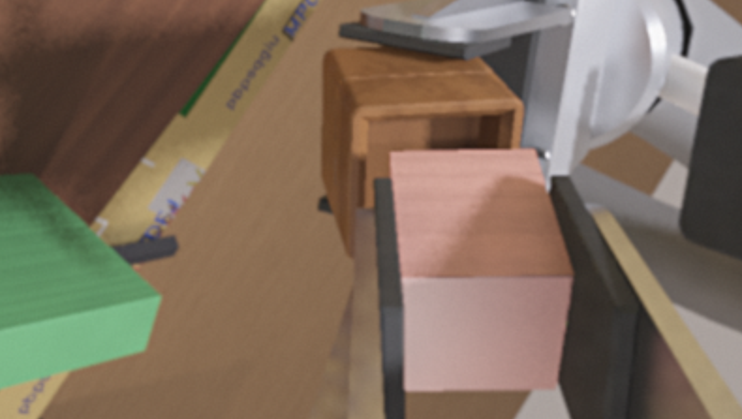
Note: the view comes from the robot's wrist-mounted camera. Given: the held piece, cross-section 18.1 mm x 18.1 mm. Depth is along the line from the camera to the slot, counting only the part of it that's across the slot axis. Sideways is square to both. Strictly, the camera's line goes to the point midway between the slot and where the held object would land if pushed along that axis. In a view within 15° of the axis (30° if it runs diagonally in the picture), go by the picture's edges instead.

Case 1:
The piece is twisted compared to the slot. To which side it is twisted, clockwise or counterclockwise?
Counterclockwise

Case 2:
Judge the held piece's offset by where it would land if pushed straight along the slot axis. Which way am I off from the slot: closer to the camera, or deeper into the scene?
Closer to the camera.

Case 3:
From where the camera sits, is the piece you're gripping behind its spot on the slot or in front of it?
In front

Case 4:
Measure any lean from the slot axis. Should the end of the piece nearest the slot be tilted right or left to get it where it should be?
left

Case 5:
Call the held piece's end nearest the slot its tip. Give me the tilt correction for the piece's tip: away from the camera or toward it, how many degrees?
Away from the camera, 3°

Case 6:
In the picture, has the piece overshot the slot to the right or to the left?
It has overshot to the right.
